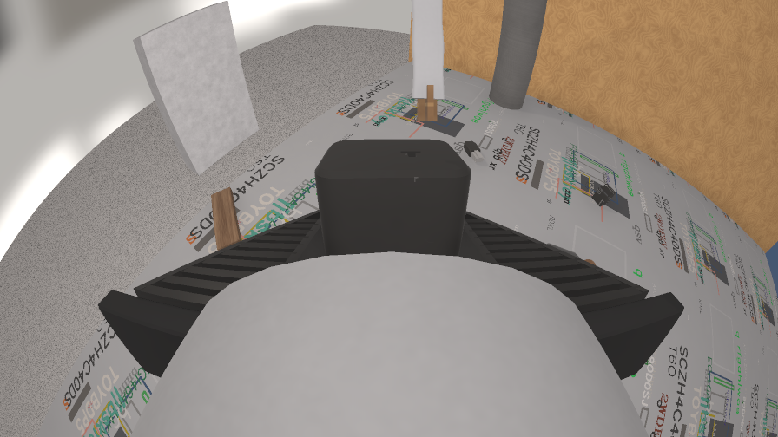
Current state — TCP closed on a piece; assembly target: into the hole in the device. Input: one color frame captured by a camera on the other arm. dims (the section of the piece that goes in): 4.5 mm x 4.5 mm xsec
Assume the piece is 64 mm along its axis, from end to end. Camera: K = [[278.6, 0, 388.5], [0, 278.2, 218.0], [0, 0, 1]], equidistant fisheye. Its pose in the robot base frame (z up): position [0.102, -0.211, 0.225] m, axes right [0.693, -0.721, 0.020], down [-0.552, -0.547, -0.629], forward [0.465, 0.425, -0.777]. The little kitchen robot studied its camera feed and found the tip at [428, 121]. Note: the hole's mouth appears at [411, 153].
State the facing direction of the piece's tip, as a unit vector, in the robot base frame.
[-0.35, -0.37, -0.86]
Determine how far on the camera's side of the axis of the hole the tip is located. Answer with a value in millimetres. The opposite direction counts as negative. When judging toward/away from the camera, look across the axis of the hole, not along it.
+1.1
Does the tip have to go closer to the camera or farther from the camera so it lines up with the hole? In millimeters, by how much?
1.1 mm farther
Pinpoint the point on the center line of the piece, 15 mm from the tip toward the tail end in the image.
[428, 58]
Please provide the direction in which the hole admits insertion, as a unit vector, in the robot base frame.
[-0.25, -0.27, -0.93]
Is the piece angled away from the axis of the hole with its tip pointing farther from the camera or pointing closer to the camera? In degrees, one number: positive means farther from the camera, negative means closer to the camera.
-9.2
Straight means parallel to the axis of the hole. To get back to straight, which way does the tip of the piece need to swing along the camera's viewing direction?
Away from the camera
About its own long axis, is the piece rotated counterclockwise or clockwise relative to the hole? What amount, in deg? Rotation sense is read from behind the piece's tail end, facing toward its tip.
3.2° counterclockwise
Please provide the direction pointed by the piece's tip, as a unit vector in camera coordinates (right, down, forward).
[0.01, 0.94, 0.35]
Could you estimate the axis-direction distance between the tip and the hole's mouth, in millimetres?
8.6
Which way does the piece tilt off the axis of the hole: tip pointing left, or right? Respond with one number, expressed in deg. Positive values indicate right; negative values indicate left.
+1.5
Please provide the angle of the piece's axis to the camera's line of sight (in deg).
89.8
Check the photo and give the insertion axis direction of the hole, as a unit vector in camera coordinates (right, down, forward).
[0.00, 0.87, 0.49]
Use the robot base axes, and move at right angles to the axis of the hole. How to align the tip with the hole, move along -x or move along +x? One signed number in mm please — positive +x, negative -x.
-1.4
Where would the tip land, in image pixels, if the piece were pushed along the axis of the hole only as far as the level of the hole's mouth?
[426, 155]
